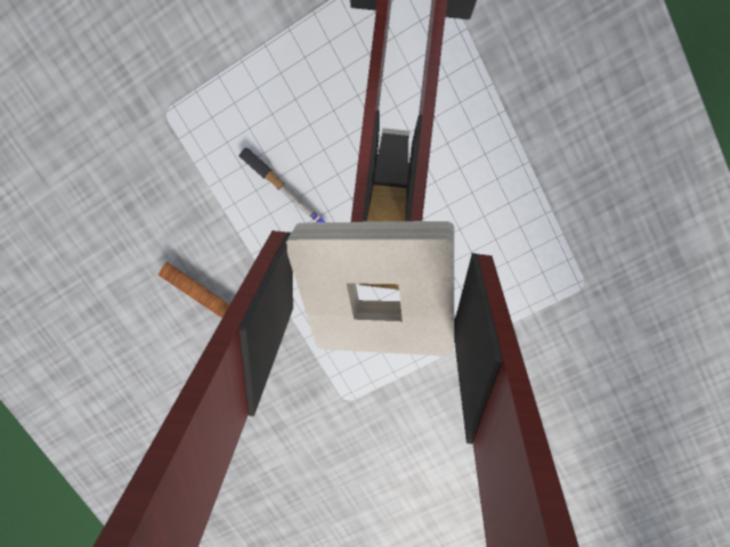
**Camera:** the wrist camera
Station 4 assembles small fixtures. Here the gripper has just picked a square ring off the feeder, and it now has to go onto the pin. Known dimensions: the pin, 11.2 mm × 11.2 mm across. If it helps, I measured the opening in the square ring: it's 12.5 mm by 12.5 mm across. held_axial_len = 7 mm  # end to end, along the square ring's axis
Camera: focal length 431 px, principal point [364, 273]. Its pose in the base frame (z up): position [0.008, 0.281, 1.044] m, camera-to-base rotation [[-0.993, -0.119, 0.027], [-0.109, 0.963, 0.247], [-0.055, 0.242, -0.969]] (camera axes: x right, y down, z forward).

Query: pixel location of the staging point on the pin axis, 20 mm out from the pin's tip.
[375, 322]

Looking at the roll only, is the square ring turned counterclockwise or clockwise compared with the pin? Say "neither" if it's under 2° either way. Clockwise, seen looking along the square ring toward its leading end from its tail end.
counterclockwise

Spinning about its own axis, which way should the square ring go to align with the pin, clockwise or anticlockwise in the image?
It should go clockwise.

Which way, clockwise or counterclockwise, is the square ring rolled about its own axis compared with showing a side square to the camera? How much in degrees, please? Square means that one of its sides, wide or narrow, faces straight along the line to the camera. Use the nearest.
counterclockwise, 16°

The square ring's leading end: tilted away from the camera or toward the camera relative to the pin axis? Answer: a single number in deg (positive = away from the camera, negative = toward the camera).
-7

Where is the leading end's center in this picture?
[379, 282]

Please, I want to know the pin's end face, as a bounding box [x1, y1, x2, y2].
[362, 257, 399, 288]

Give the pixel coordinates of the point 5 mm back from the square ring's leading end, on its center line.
[376, 296]

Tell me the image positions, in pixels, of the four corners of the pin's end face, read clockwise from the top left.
[365, 257], [399, 261], [395, 288], [362, 285]

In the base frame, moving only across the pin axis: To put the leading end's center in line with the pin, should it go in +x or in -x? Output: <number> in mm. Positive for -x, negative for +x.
0.0

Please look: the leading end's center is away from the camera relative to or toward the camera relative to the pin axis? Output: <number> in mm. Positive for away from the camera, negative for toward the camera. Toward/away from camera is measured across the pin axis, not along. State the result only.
-0.3

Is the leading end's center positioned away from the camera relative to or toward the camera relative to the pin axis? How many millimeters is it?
toward, 0.3 mm

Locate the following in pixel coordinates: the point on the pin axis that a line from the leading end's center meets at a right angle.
[379, 283]

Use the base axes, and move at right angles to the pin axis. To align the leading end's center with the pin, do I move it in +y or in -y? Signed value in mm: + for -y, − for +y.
-0.3

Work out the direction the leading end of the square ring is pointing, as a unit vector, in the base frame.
[-0.08, -0.46, -0.89]

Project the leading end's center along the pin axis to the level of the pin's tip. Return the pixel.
[380, 272]

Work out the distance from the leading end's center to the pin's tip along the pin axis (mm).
4.8 mm

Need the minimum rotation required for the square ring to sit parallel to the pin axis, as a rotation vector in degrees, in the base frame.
[7, -4, 2]

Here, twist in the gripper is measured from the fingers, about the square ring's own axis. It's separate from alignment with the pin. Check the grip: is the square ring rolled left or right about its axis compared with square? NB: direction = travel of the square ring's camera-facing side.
left

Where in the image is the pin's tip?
[380, 273]

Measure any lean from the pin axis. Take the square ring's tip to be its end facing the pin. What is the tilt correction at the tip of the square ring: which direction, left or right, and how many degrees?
Left, 5°

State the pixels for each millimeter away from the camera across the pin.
3.1
